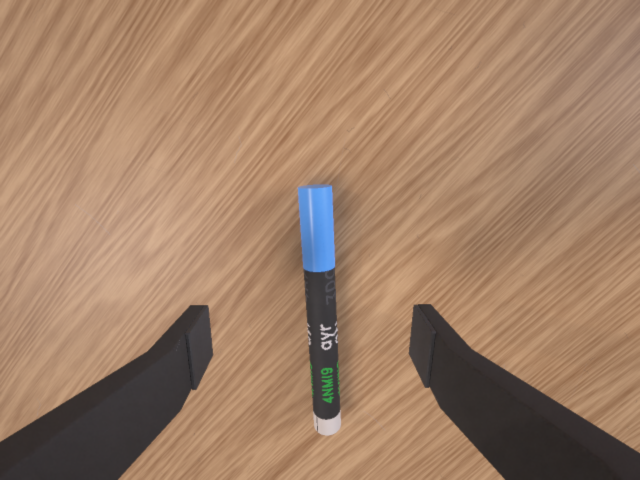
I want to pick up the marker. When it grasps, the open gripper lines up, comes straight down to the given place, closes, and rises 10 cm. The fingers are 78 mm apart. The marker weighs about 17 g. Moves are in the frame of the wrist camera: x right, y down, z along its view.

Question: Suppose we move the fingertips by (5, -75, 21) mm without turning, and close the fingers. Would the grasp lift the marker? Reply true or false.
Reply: false

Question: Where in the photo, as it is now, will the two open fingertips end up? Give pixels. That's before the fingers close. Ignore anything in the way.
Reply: (238, 151) and (408, 153)

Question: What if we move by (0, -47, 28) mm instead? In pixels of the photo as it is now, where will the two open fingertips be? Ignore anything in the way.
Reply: (231, 215) and (394, 216)

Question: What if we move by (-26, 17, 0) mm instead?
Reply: (143, 373) and (344, 372)

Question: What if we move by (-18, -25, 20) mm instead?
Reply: (186, 262) and (358, 263)
